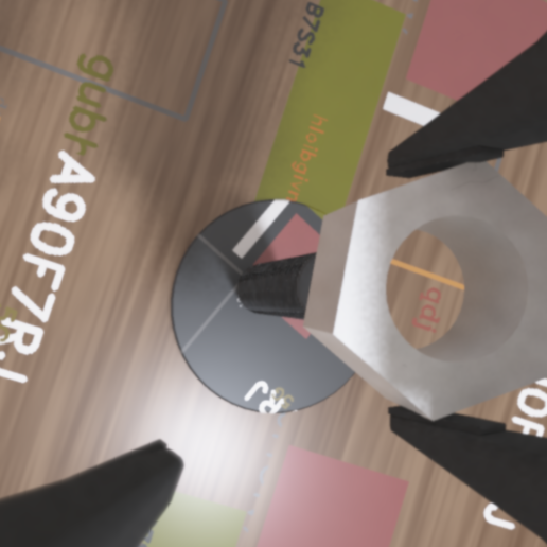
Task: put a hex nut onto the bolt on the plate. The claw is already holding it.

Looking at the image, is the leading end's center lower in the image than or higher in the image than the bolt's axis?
Lower
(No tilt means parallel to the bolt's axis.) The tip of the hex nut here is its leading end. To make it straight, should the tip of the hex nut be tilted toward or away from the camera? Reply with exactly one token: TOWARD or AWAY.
TOWARD
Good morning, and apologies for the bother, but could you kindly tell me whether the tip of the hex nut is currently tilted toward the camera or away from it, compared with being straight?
Away
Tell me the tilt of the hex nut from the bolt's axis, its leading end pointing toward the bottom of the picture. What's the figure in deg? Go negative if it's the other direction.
-0.3
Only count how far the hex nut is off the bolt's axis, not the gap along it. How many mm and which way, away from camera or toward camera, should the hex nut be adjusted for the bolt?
10 mm away from the camera.
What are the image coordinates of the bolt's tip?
(331, 286)
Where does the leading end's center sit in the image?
(405, 289)
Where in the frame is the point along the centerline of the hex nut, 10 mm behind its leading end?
(433, 289)
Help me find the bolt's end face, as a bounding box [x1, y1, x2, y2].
[299, 252, 363, 320]
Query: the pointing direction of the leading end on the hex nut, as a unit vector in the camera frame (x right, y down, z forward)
[-0.07, -0.01, 1.00]
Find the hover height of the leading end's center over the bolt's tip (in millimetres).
58
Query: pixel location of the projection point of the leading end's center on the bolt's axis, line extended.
(461, 282)
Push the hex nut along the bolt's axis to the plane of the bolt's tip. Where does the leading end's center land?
(295, 291)
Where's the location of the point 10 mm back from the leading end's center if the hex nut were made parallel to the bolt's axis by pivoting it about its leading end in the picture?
(439, 288)
